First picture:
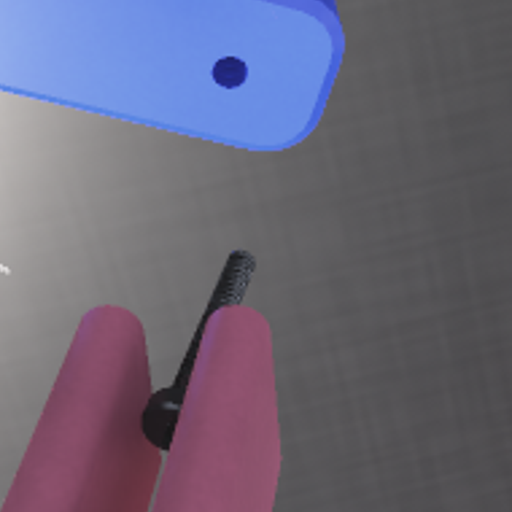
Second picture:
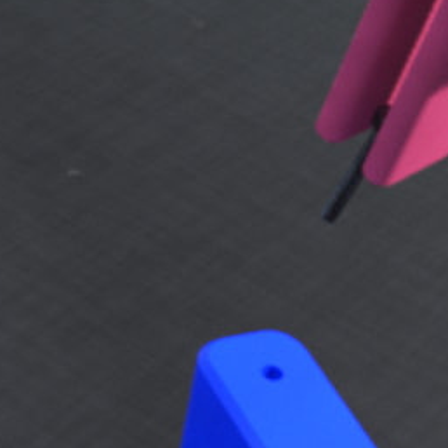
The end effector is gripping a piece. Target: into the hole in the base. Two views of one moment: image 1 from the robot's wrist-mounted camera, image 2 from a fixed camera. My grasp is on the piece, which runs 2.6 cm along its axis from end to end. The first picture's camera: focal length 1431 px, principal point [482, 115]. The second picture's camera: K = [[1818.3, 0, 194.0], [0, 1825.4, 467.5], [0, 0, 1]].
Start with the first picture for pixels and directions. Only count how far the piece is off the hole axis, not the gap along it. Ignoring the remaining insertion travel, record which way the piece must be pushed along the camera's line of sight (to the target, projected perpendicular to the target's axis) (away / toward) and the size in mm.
Toward, 5.3 mm

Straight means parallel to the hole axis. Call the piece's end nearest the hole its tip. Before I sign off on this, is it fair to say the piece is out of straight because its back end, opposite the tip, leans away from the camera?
Yes

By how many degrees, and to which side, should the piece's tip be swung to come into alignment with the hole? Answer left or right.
17 degrees, left

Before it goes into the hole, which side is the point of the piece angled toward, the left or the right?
It's angled toward the right.

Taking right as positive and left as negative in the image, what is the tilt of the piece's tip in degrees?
17°
